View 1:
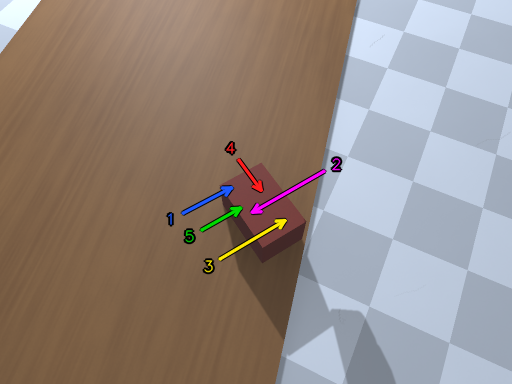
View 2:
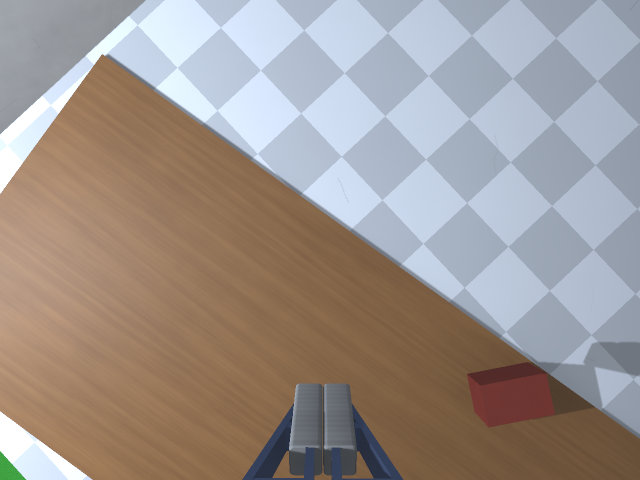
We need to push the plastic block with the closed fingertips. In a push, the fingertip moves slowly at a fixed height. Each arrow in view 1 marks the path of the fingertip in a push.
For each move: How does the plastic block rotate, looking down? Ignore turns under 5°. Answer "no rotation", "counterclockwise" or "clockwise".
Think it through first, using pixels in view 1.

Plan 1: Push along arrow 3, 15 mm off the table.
Center of mass: (261, 212)
Path: (220, 258) to (285, 220)
Looking along the push, its line passes 11 mm right of the center of mass.
Pushing on the right turns it counterclockwise.
Answer: counterclockwise
